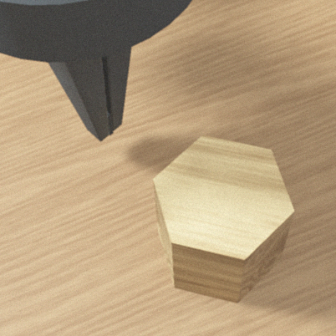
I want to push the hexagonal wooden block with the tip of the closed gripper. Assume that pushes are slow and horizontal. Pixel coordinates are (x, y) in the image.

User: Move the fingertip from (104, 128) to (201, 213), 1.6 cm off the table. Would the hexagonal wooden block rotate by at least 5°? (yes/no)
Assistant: no
